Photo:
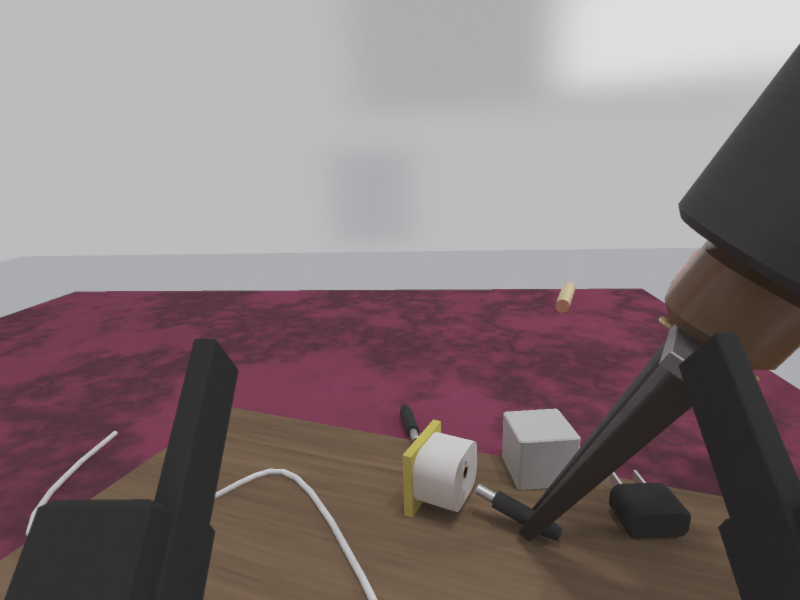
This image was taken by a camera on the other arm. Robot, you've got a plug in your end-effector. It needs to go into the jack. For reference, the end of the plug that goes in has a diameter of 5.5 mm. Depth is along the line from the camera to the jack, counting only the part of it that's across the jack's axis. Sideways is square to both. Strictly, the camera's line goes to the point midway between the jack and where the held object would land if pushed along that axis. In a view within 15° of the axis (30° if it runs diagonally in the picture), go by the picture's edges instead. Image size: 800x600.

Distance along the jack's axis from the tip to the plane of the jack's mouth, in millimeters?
6.1 mm
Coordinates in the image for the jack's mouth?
(465, 472)
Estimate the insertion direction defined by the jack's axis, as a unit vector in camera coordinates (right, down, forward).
[-0.89, -0.10, 0.45]
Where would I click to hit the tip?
(476, 488)
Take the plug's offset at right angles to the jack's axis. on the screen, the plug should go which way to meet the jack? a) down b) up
b
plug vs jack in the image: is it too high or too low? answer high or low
low
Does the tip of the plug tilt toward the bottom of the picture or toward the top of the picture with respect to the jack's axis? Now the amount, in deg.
13 degrees up
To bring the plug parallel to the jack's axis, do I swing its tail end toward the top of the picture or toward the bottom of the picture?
Up
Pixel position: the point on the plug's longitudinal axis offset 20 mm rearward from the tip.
(512, 508)
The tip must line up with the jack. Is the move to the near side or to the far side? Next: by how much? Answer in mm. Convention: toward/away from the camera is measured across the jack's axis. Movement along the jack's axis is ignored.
4.8 mm to the near side
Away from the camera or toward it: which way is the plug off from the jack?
away
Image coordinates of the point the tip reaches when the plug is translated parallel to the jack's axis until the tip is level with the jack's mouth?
(465, 485)
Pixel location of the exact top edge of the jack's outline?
(466, 466)
